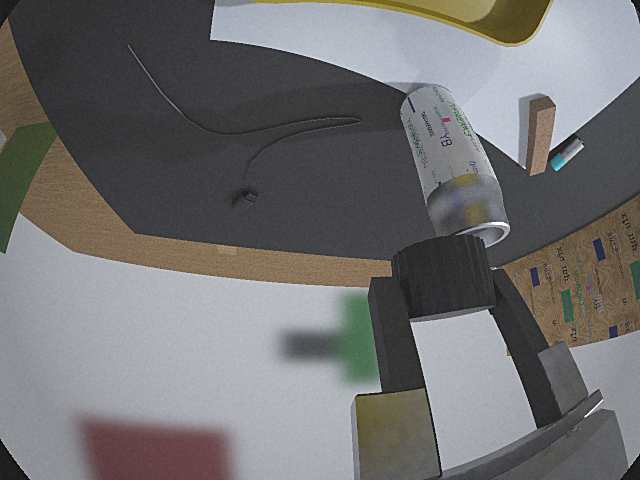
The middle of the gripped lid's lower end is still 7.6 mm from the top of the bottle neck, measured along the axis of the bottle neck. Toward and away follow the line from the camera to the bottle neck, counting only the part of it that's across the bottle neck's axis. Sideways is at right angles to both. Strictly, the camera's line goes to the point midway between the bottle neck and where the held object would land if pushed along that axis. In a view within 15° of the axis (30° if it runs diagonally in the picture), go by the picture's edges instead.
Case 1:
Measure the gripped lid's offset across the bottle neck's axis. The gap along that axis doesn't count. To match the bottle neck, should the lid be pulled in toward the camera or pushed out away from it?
Pushed out
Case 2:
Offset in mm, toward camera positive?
16.1 mm
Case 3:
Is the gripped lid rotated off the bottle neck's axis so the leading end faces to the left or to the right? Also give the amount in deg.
left, 1 degree
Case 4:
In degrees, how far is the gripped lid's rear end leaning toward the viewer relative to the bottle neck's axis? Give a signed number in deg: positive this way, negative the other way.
+1
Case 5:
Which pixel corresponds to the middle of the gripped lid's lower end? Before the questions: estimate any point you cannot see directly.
[438, 255]
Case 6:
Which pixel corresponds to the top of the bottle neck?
[475, 240]
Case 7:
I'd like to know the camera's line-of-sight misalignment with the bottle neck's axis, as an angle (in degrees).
73 degrees
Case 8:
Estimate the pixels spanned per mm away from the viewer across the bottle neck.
0.6
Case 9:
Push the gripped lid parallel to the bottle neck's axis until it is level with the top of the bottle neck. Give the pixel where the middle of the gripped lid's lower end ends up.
[435, 240]
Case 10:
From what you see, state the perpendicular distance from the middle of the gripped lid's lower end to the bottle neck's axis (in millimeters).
26.3 mm
